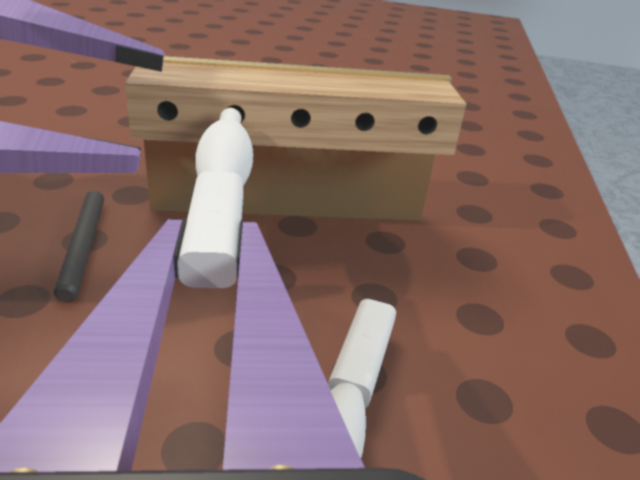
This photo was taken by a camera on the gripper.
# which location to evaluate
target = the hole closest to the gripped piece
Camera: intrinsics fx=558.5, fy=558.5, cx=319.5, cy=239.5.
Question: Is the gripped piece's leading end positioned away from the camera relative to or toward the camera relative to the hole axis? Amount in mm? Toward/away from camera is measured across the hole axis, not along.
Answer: 0 mm
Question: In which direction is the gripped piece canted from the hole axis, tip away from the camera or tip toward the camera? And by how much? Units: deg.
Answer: 0°
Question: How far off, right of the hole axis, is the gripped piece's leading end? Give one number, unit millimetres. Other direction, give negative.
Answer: -2
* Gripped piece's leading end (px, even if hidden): (230, 117)
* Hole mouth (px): (235, 114)
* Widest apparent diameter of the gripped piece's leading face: 20 px
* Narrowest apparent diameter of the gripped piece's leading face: 18 px
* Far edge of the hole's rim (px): (233, 124)
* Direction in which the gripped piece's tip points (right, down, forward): [-0.08, -0.56, 0.83]
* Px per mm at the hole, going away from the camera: 2.3
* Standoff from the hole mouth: 5 mm
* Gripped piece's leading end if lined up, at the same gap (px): (234, 119)
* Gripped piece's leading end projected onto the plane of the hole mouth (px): (231, 113)
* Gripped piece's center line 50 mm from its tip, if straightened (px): (221, 174)
